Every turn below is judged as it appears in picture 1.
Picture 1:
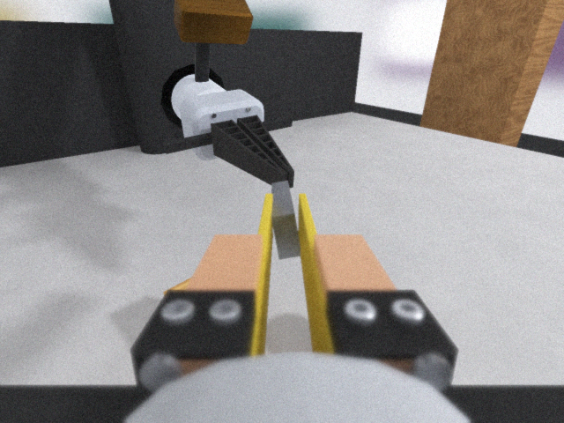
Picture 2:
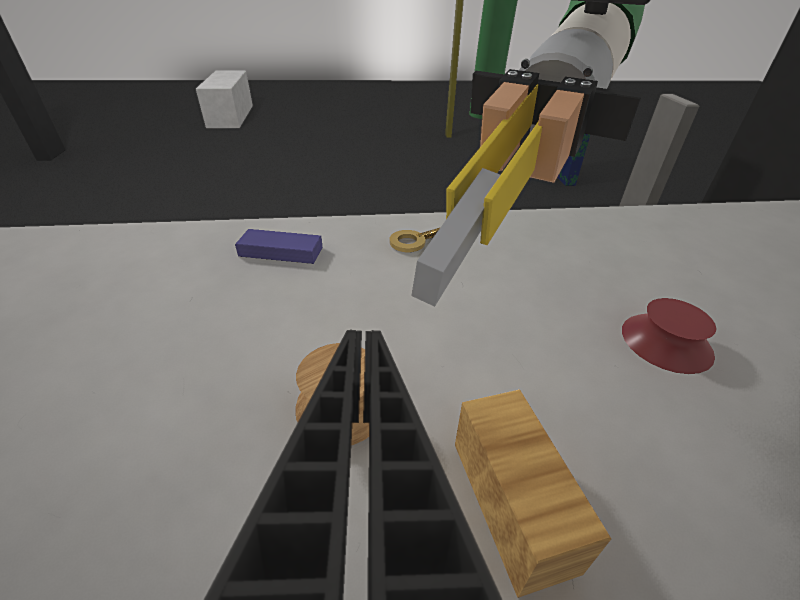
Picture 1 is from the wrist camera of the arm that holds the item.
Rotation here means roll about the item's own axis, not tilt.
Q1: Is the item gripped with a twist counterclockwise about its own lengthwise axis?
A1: Yes
